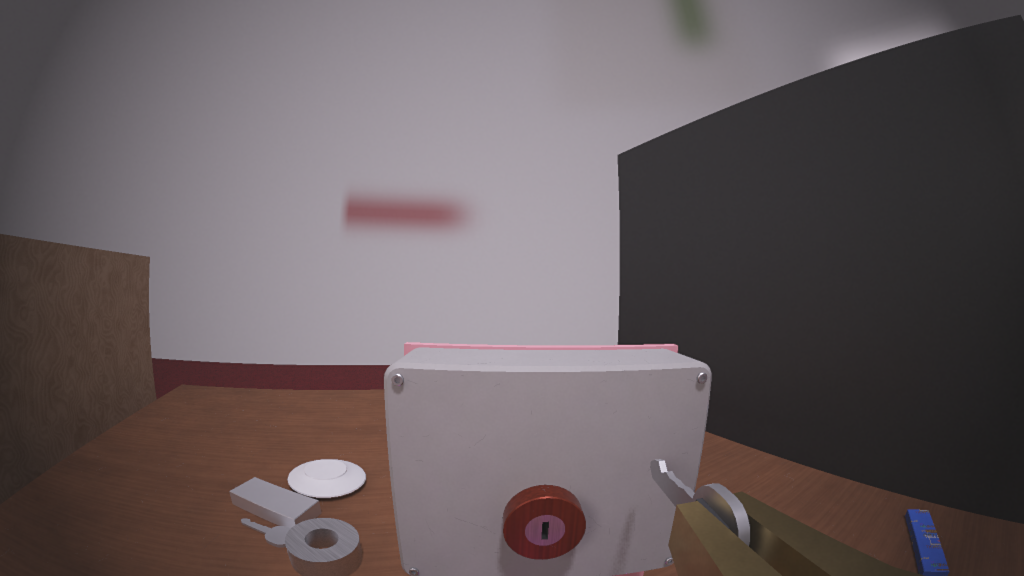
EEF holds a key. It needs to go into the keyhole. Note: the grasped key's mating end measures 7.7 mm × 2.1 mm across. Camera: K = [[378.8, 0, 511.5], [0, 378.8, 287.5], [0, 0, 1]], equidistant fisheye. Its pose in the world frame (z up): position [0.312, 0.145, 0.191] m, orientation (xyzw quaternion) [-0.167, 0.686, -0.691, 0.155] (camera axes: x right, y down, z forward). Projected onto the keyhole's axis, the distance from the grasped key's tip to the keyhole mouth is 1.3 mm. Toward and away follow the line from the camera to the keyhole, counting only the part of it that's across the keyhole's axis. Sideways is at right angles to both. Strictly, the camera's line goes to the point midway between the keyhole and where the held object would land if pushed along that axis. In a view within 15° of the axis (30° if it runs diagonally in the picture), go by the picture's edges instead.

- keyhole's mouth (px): (545, 530)
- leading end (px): (653, 463)
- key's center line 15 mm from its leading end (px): (671, 484)
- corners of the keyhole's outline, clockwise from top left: (542, 521), (549, 521), (547, 539), (541, 539)
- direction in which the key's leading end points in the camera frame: [-0.03, 0.00, 1.00]
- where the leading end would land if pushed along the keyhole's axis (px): (651, 462)
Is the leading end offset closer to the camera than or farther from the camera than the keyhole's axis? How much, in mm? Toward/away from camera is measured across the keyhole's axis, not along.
7.5 mm closer
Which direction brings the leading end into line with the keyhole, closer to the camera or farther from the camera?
farther
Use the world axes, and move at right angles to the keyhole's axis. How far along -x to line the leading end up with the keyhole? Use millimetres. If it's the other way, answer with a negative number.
-30.7
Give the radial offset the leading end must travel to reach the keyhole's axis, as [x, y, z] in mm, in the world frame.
[30.7, 16.3, -25.0]
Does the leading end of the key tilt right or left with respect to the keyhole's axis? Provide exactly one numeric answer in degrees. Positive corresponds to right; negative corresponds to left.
0.0
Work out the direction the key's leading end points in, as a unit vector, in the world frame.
[0.47, -0.88, 0.00]
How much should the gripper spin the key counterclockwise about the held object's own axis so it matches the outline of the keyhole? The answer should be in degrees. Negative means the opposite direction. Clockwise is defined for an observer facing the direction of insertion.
-1.1
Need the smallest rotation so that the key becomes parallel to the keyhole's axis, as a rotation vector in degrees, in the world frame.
[0, 0, 0]
